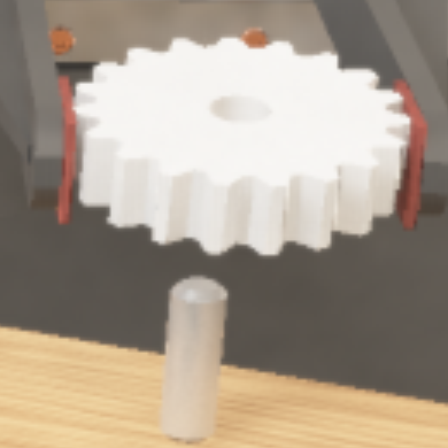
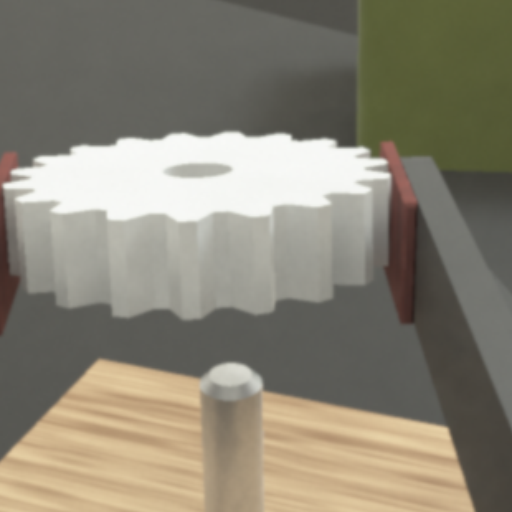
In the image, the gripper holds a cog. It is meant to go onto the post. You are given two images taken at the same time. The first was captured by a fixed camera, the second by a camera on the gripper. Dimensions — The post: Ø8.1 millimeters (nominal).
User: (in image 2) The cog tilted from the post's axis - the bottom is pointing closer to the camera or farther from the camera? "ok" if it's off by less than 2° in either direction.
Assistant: Closer
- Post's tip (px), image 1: [199, 284]
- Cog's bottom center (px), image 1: [232, 175]
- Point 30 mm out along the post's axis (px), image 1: [216, 87]
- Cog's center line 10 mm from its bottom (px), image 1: [239, 113]
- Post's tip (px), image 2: [230, 374]
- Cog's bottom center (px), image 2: [201, 254]
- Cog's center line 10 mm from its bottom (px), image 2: [197, 175]
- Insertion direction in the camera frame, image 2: [0.03, 0.93, 0.36]
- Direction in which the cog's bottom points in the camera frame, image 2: [0.03, 0.98, 0.21]
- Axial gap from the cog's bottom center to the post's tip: 17.0 mm
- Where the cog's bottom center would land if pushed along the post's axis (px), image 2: [205, 373]
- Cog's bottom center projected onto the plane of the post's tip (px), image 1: [222, 285]
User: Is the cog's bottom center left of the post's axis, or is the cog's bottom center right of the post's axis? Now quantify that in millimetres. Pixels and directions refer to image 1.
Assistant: 3.2 mm right
